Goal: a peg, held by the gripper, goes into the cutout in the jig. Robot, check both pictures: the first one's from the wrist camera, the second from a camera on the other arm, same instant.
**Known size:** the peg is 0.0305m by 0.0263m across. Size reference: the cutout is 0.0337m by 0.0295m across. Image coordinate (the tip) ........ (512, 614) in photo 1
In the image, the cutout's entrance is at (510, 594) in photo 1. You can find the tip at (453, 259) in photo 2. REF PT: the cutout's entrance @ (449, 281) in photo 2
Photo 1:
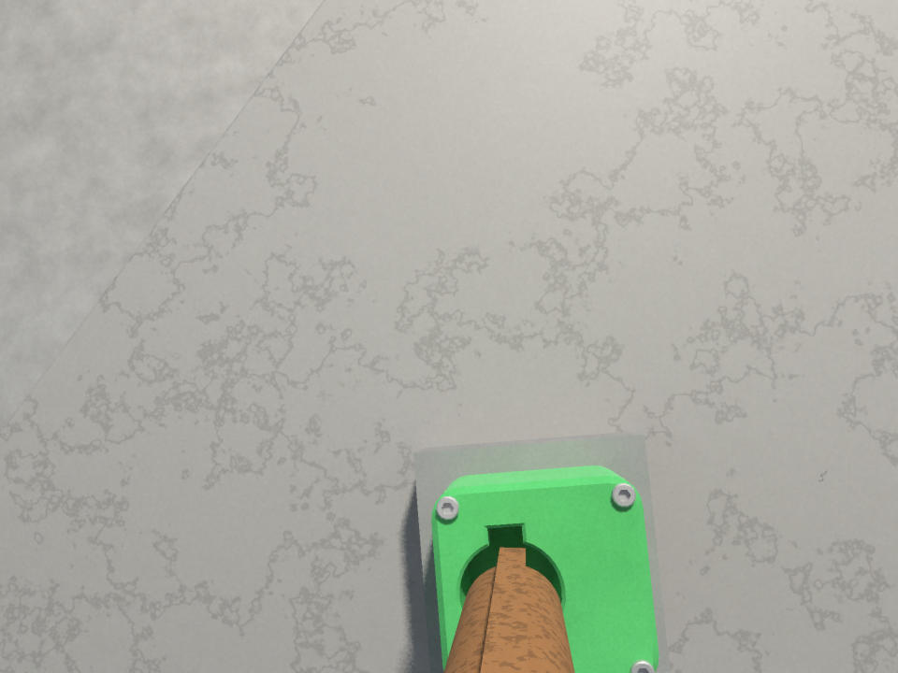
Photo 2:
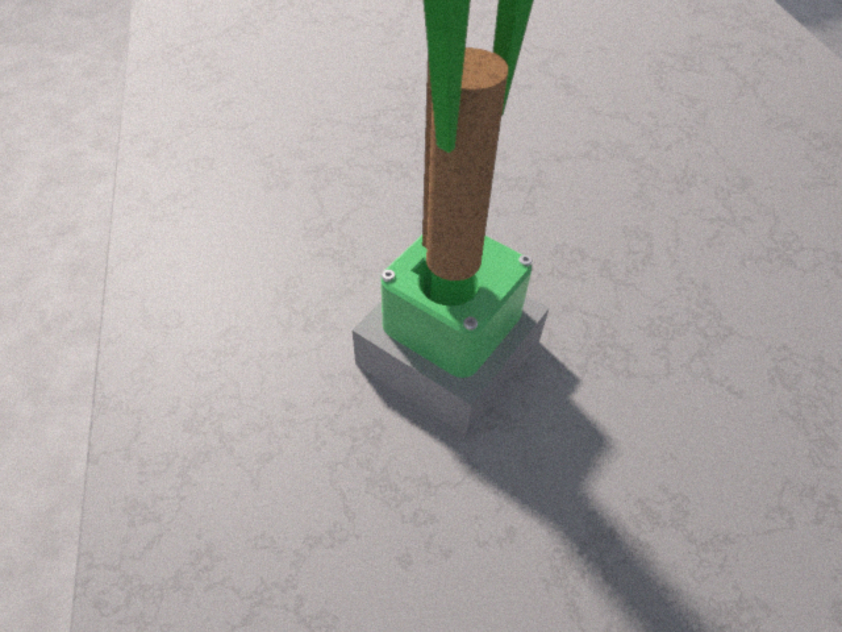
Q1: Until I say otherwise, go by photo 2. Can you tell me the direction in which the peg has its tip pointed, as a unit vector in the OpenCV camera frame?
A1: [-0.02, 0.60, 0.80]
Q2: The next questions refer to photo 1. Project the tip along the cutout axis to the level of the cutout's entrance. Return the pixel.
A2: (512, 598)
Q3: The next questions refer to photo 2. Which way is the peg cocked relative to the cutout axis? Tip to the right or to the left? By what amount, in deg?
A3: 0 deg
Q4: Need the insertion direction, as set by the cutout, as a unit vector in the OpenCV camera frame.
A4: [-0.02, 0.61, 0.79]
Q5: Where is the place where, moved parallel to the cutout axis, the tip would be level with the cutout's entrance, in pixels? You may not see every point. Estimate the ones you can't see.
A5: (451, 282)
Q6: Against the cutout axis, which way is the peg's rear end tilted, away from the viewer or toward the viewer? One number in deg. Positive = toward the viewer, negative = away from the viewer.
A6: 1
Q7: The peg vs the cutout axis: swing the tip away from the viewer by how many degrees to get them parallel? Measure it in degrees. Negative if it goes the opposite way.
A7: -1
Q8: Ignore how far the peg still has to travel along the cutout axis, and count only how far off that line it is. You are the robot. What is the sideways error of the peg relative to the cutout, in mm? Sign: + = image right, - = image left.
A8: +1 mm
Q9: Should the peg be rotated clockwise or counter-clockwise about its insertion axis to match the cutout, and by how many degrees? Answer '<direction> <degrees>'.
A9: counter-clockwise 5
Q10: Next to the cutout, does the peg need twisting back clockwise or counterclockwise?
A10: counterclockwise
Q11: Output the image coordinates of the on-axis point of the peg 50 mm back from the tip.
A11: (461, 176)
